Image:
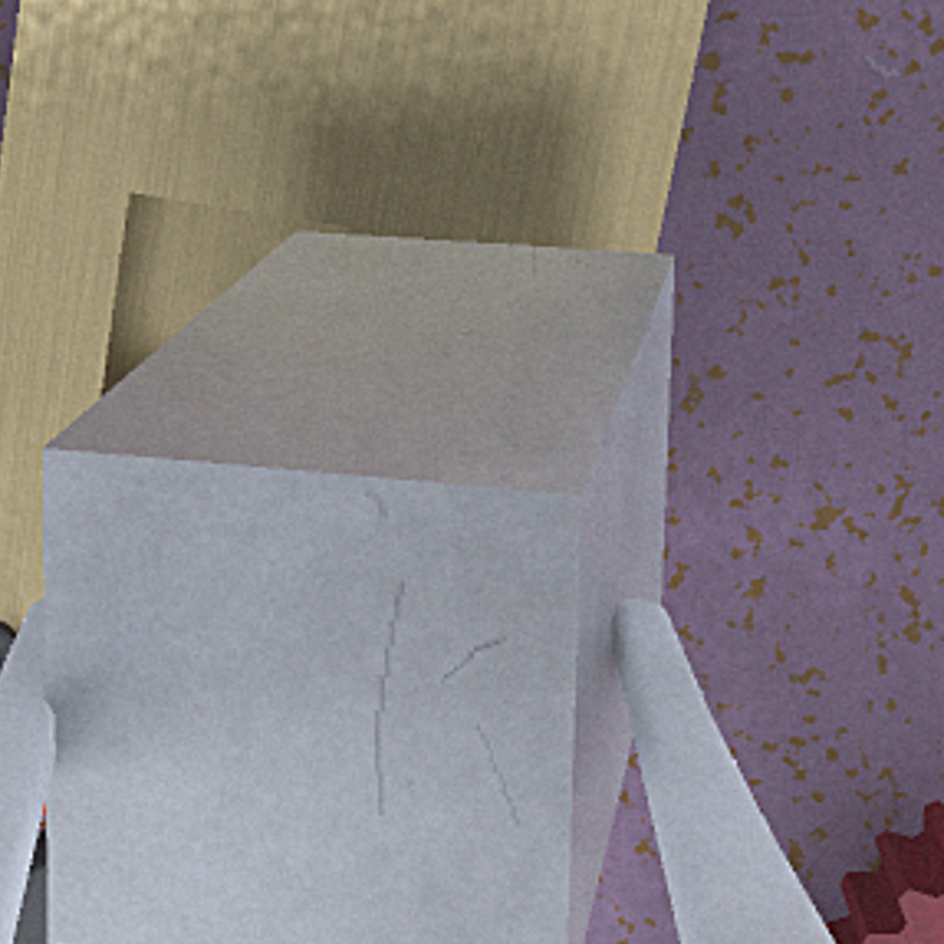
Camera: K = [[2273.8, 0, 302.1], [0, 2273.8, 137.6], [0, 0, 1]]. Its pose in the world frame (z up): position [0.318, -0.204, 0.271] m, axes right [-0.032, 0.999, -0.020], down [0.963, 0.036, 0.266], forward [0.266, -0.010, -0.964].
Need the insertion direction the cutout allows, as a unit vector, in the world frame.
[0.00, 0.00, -1.00]

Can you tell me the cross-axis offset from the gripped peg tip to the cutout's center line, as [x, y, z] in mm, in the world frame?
[6.9, -19.5, 0.0]

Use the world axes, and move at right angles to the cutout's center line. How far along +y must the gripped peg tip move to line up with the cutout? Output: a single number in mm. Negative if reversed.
-19.5

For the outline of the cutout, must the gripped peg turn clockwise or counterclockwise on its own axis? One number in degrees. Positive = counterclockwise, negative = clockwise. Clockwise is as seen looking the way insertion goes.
-9.3

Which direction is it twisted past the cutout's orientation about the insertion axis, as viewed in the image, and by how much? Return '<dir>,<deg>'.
counterclockwise,9.3

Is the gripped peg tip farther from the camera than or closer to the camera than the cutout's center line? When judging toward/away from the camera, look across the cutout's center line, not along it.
closer

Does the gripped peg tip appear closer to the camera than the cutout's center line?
yes

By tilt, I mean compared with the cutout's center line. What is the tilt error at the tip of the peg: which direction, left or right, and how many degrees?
Right, 12.7°

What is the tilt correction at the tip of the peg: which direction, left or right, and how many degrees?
Left, 12.7°

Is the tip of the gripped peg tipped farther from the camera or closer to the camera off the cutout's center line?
farther

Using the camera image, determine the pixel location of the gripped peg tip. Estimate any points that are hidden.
(477, 426)

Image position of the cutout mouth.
(271, 376)

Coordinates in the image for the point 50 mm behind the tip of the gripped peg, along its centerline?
(358, 633)

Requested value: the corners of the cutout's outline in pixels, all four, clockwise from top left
(129, 192), (465, 245), (408, 552), (84, 502)

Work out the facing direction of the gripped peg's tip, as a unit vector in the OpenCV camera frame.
[0.24, -0.17, 0.96]

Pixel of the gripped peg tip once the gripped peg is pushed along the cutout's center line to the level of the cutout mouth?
(462, 321)
